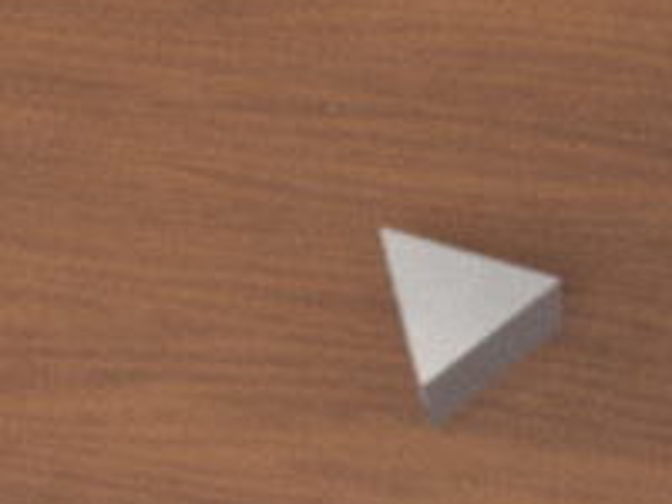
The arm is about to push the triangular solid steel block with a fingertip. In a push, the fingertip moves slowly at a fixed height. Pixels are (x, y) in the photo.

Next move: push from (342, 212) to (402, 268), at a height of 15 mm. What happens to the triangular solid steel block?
It slides along with almost no turn.
